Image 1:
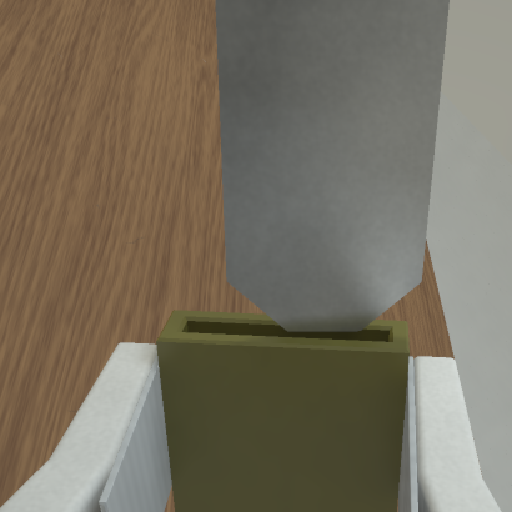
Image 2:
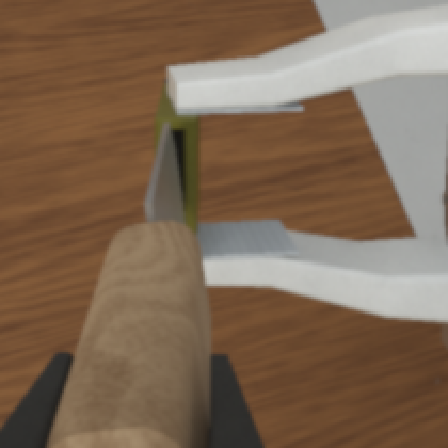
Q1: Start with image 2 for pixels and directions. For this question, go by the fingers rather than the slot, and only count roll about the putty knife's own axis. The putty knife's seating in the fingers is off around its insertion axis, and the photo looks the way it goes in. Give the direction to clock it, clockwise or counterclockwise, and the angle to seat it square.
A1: clockwise, 8°
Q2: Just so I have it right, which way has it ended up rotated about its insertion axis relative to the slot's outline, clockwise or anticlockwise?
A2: Anticlockwise
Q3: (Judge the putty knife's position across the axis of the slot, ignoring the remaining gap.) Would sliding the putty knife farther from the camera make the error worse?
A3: No
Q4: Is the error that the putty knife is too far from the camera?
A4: No
